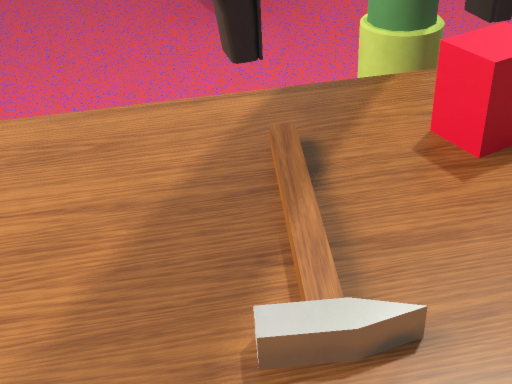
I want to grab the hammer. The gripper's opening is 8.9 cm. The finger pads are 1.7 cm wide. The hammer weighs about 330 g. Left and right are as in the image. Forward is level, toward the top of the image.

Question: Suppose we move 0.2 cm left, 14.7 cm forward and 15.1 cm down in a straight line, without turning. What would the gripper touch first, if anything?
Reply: Nothing
